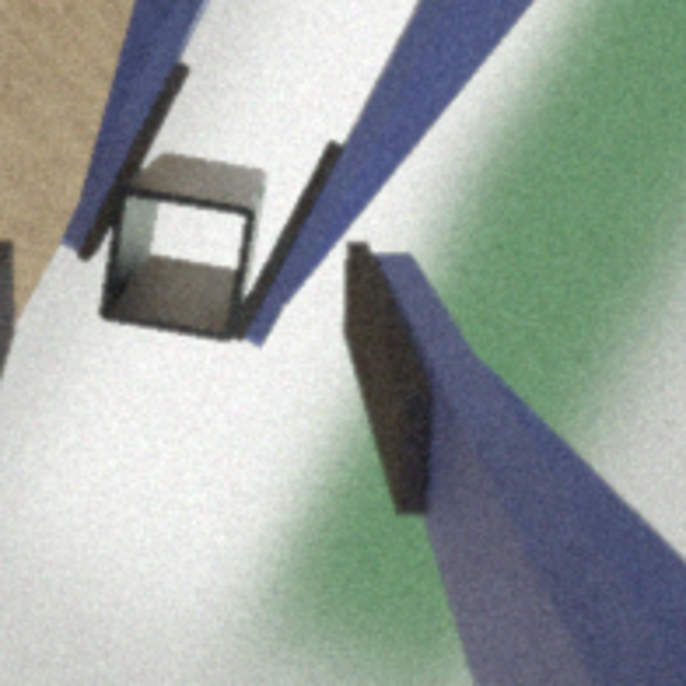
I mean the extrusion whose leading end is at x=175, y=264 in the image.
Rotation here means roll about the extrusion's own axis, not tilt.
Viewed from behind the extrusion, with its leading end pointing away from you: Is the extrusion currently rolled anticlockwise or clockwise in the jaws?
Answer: Clockwise
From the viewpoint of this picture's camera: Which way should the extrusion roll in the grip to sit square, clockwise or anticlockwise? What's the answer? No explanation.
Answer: Clockwise
